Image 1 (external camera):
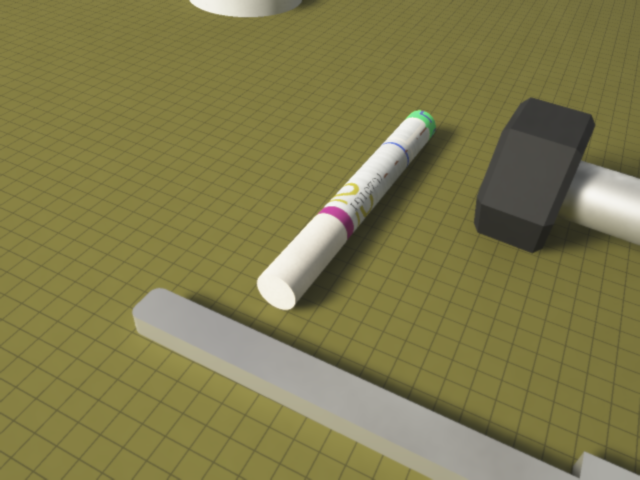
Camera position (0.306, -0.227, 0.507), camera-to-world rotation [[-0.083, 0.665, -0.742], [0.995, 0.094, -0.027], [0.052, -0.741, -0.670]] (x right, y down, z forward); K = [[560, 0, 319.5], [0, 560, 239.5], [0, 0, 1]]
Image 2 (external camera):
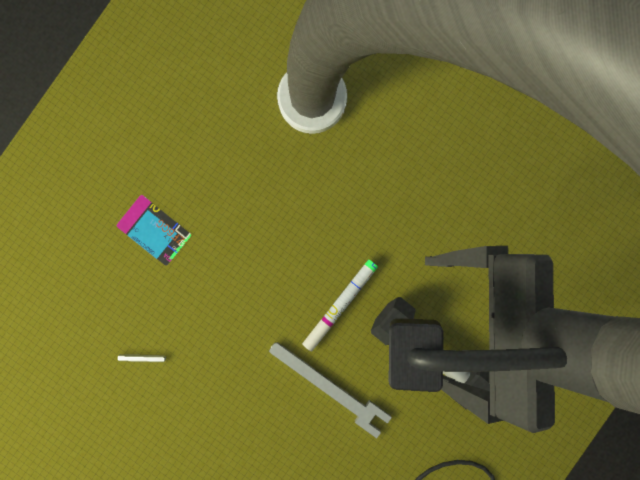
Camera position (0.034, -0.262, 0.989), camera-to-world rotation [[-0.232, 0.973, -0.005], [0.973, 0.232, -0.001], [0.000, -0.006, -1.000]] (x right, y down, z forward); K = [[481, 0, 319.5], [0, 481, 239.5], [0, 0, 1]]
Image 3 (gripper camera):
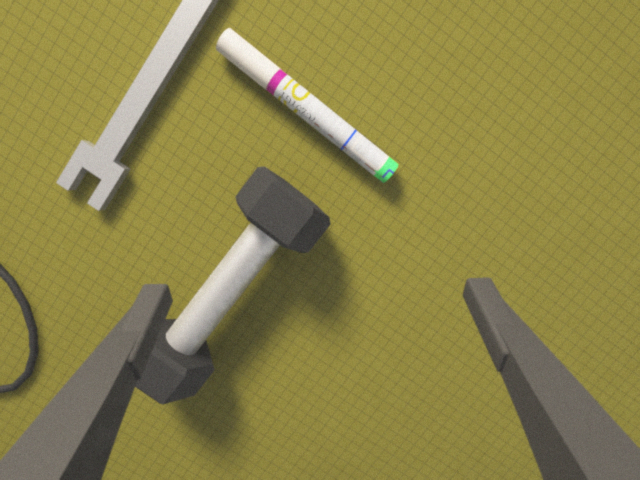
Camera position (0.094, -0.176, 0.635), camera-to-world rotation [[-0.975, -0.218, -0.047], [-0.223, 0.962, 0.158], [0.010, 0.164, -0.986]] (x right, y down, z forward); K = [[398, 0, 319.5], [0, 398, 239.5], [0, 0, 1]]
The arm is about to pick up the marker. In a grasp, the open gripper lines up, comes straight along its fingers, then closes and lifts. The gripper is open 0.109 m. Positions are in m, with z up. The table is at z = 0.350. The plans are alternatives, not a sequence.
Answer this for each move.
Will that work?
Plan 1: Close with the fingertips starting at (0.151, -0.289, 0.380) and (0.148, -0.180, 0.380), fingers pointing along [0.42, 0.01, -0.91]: No
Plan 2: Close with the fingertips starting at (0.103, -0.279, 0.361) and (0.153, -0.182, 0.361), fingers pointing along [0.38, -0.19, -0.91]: Yes
